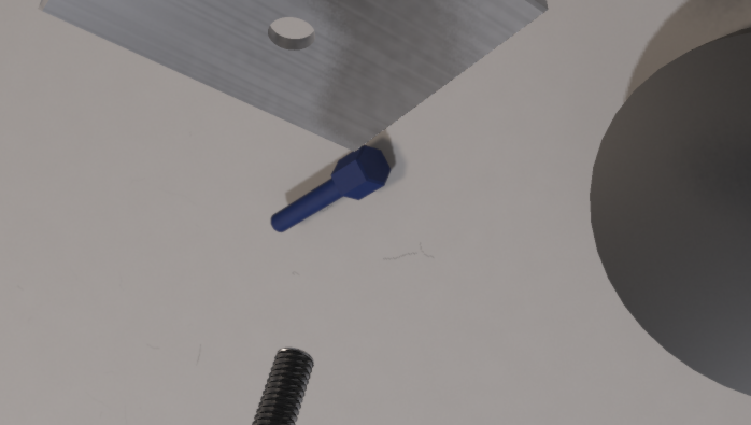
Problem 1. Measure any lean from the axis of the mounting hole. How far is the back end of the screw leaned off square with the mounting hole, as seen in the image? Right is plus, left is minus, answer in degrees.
-13°

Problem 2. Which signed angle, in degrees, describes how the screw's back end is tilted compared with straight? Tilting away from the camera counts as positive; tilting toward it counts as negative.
-8°

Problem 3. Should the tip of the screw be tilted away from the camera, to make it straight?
No

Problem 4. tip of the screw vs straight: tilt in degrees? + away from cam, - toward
+8°

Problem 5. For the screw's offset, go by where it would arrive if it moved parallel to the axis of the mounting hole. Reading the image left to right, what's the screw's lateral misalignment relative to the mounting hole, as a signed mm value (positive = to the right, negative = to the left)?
+4 mm

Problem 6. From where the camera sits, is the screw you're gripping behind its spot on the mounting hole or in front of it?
Behind

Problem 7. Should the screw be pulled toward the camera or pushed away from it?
pulled
